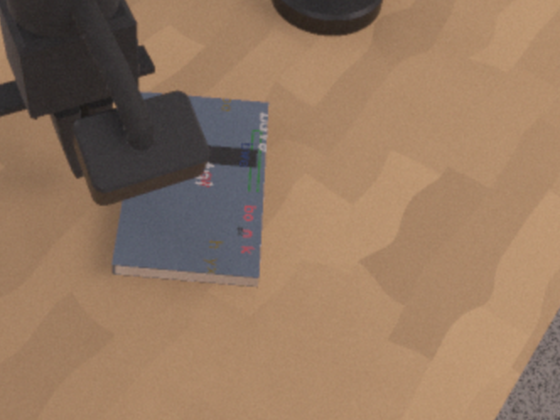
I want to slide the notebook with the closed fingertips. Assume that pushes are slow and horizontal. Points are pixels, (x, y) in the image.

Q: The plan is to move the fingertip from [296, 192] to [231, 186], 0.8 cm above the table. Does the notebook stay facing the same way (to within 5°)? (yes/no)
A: yes

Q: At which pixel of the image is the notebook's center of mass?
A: [195, 183]

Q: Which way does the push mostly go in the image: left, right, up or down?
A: left
